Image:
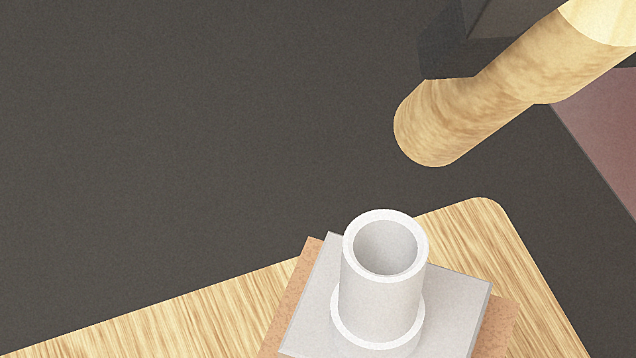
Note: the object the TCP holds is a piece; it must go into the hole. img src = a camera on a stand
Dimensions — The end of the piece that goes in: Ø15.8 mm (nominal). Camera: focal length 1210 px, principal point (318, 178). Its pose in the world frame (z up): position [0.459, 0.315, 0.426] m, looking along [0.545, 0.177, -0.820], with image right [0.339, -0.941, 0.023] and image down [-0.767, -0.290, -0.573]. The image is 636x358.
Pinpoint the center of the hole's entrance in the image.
(385, 244)

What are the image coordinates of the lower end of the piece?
(429, 129)

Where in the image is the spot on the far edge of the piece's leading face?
(437, 98)

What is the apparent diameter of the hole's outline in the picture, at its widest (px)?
65 px

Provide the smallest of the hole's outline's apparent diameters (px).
55 px

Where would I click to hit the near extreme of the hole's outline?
(381, 272)

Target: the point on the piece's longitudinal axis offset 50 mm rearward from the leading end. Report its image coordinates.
(529, 46)

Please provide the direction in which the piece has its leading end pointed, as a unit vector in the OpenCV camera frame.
[-0.23, 0.23, 0.95]

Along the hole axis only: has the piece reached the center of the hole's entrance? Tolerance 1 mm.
no

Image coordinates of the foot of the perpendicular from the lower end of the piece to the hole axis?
(405, 89)

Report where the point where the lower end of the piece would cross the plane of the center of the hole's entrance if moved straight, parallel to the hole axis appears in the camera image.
(405, 281)

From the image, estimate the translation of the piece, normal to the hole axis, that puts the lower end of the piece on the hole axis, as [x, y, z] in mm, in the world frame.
[8.2, 7.6, 0.0]

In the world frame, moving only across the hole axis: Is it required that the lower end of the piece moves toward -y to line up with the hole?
no

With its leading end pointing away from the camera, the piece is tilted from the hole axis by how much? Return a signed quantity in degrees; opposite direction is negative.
19

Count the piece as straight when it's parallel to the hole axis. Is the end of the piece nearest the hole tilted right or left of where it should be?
left

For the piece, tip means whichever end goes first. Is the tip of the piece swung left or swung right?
It's swung left.

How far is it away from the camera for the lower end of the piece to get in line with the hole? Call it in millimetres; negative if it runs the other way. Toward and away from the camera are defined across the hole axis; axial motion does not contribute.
9.4

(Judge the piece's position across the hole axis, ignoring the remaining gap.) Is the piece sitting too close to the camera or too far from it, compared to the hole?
Too close

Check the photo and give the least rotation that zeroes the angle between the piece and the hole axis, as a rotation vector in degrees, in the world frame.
[-19, 15, 0]
